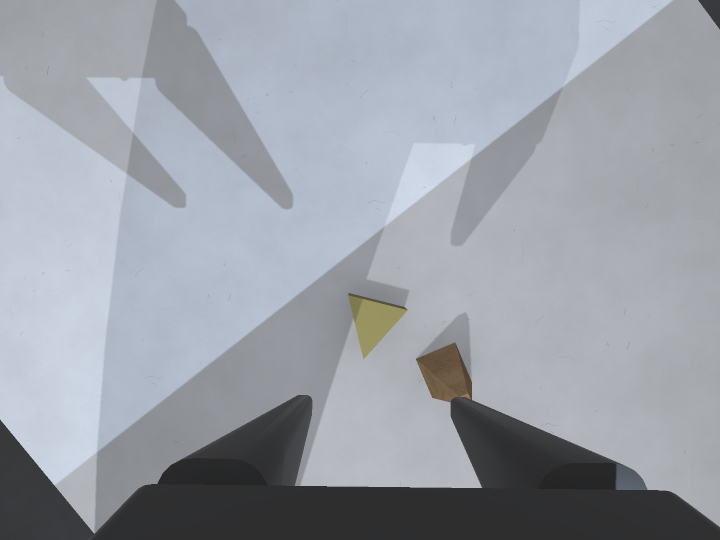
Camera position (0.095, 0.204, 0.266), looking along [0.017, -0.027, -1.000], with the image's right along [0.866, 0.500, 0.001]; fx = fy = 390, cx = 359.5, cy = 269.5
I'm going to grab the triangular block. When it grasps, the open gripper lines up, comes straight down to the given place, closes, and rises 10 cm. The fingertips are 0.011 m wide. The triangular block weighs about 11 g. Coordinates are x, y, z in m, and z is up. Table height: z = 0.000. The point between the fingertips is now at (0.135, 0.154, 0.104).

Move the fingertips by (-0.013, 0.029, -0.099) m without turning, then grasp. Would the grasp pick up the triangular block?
Yes.

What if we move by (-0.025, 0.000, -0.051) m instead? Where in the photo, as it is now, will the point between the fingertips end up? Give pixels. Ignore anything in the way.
(336, 349)

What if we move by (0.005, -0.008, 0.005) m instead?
(382, 434)

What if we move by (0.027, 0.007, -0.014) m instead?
(438, 412)

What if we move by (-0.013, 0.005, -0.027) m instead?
(361, 364)

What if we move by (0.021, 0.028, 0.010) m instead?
(464, 381)

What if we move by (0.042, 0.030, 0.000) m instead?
(503, 396)

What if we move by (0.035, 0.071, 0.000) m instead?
(540, 304)

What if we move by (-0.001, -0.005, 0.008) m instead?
(374, 425)
